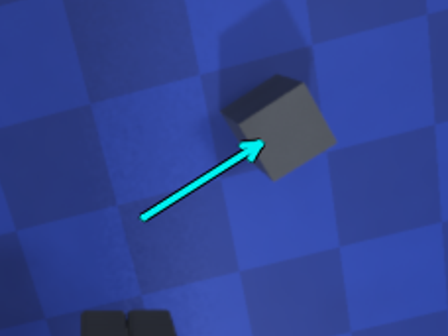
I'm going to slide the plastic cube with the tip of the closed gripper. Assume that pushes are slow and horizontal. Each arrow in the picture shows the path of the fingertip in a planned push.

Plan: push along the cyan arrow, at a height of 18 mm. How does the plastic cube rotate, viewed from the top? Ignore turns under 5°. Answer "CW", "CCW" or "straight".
straight
